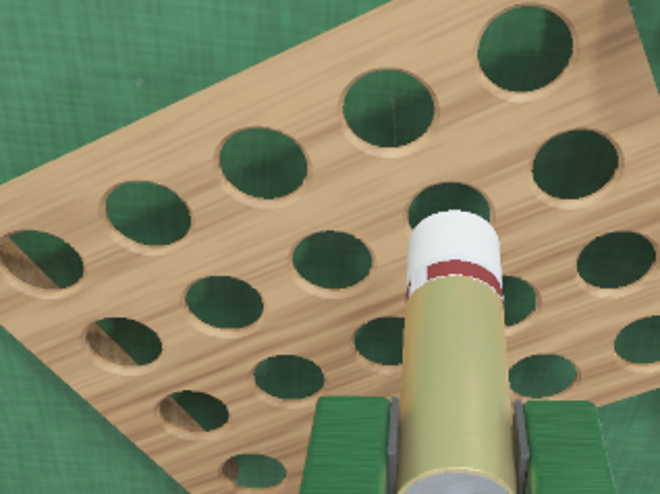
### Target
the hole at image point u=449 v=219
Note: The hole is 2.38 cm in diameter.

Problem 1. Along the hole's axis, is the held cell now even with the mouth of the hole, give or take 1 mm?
no
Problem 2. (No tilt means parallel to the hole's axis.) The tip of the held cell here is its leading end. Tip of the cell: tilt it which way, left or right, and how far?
3° to the left
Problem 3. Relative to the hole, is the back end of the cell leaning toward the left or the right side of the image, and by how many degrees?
Toward the left side, 3 degrees
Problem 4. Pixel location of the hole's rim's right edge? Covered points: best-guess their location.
(490, 216)
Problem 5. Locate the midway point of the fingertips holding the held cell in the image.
(455, 425)
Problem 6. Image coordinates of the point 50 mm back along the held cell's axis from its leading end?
(455, 414)
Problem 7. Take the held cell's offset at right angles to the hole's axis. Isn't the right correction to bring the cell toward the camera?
No
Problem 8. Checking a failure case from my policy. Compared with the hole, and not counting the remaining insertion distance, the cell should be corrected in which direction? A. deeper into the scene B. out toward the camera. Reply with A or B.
A
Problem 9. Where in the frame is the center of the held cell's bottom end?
(453, 245)
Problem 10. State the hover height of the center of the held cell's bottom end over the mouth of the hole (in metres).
0.0389 m
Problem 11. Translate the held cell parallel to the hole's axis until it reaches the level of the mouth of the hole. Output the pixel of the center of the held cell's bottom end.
(446, 154)
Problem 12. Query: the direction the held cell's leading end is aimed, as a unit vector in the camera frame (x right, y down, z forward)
[0.02, -0.65, 0.76]
